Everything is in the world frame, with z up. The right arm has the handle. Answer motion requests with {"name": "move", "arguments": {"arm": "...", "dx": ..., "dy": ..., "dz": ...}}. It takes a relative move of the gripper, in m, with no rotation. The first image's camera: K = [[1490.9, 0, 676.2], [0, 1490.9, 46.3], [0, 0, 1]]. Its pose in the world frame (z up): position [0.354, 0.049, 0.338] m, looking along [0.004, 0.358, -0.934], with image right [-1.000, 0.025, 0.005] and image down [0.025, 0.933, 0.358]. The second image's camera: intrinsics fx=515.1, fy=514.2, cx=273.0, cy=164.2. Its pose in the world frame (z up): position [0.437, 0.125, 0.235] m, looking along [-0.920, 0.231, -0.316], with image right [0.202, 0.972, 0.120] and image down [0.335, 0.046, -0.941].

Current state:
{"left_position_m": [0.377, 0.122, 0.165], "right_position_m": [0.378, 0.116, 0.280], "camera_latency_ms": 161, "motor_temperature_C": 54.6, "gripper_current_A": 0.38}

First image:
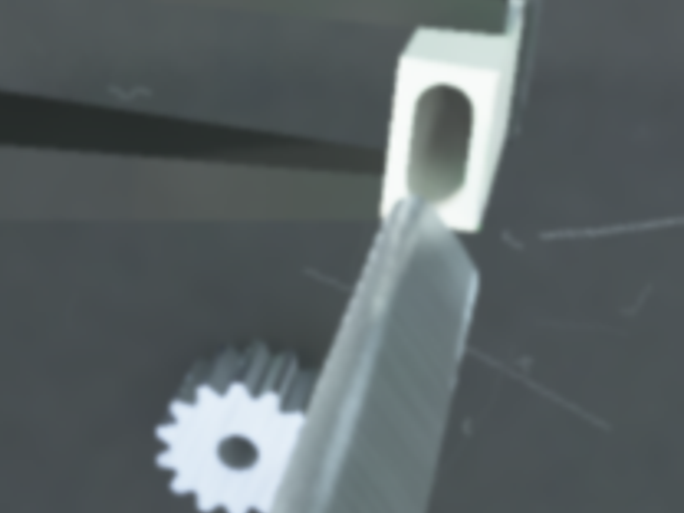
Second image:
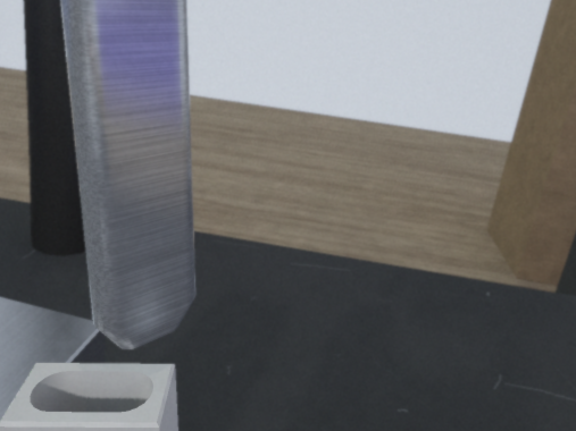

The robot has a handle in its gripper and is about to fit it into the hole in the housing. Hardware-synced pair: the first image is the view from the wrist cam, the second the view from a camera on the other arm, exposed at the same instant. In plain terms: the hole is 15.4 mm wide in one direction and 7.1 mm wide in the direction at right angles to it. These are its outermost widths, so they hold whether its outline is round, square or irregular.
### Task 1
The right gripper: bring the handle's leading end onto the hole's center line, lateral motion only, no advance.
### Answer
{"name": "move", "arguments": {"arm": "right", "dx": 0.000, "dy": -0.007, "dz": -0.001}}
